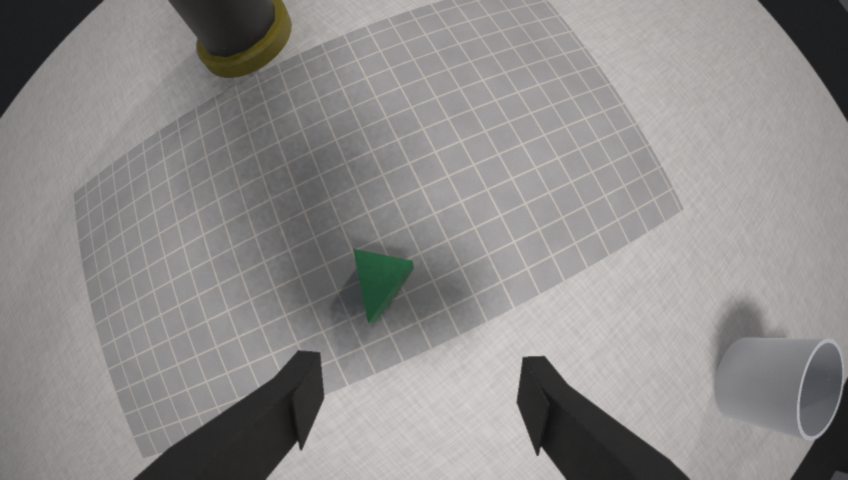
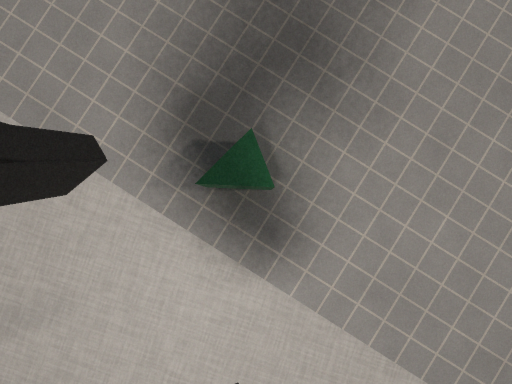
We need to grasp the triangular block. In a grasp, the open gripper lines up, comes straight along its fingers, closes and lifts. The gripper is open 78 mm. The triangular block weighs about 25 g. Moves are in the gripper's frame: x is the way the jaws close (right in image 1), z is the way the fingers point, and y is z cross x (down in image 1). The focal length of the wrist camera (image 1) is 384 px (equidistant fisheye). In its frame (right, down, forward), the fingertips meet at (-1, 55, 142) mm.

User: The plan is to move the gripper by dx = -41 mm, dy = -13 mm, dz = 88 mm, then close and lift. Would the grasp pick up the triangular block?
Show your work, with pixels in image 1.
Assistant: Open fingertips: (293, 280) and (419, 285)
Their height above the table: 28 mm
Way in: clear.
The fingers overlap it by 17 mm from their tips.
Width at the pads: 27 mm
Once gripped, the pads press on it about 25° from head-on.
Weight: about 25 g
Center of mass: (381, 280)
The pads can hold that.
Answer: Yes.
